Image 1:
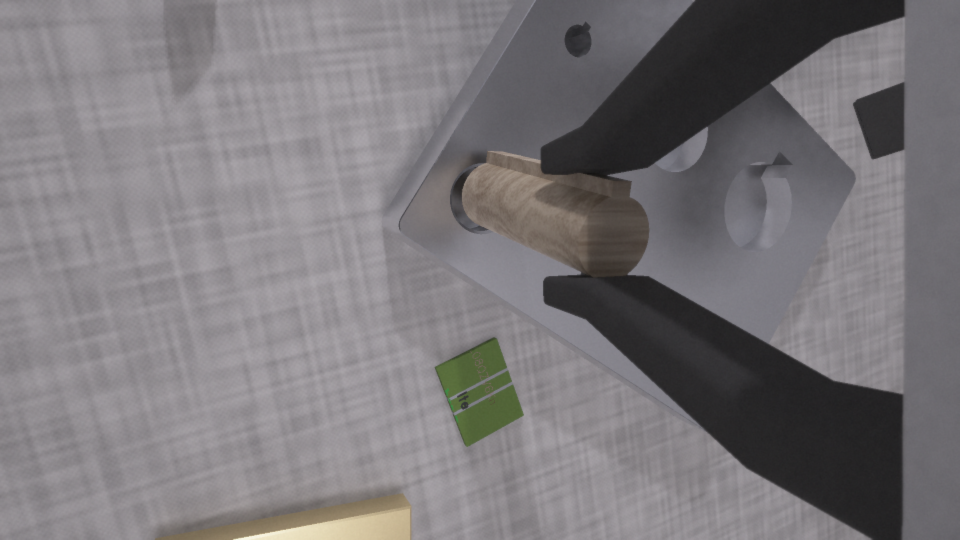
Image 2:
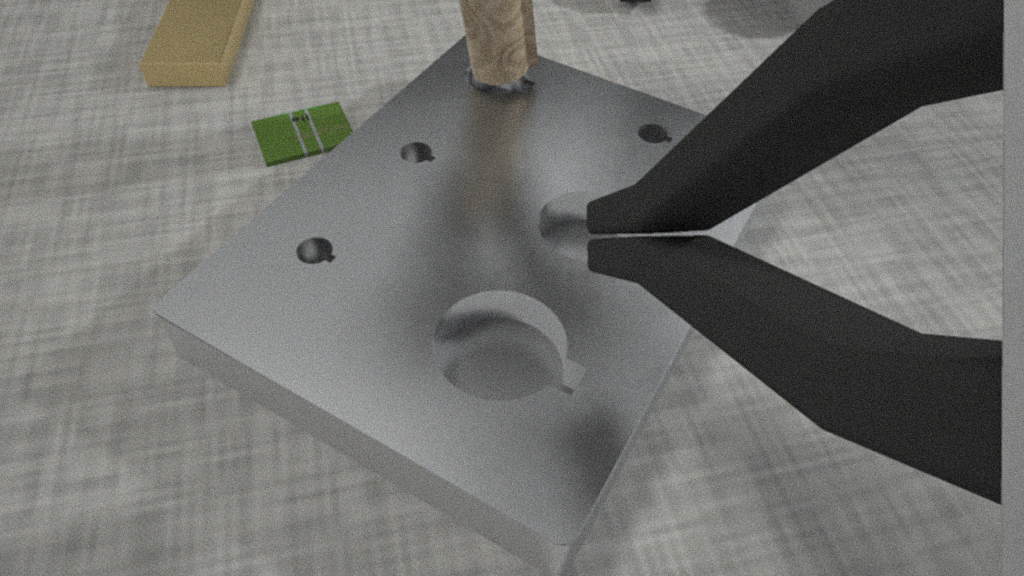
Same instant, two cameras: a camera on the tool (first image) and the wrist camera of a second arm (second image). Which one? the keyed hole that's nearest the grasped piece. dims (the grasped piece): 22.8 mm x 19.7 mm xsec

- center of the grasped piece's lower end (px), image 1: (491, 194)
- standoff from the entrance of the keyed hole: 4.2 mm
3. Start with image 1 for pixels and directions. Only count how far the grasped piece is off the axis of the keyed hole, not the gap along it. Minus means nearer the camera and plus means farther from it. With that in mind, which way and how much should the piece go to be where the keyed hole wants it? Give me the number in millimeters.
-0.8 mm
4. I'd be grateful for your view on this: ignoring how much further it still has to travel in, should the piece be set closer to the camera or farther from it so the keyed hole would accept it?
closer
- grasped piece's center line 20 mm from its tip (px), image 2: (492, 15)
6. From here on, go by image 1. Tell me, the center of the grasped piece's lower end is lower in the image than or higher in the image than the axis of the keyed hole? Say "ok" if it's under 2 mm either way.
ok
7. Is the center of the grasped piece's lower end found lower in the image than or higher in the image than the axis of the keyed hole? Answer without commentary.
higher
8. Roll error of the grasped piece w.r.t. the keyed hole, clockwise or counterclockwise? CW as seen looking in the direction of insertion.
counterclockwise
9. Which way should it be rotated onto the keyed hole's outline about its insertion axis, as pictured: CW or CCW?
CW
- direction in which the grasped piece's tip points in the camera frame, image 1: [-0.45, -0.27, 0.85]
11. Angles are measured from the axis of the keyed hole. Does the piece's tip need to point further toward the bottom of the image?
Yes
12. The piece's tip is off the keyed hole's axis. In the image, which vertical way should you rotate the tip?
Down
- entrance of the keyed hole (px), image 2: (496, 75)
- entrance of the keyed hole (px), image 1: (482, 199)
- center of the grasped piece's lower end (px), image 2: (500, 66)
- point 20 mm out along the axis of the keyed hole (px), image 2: (497, 22)
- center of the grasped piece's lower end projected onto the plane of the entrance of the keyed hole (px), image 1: (485, 194)
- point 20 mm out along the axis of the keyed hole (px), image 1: (511, 201)
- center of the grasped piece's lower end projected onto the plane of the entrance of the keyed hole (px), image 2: (500, 76)
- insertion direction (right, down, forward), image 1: [-0.39, -0.13, 0.91]
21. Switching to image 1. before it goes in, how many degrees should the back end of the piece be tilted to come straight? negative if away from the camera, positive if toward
+4°
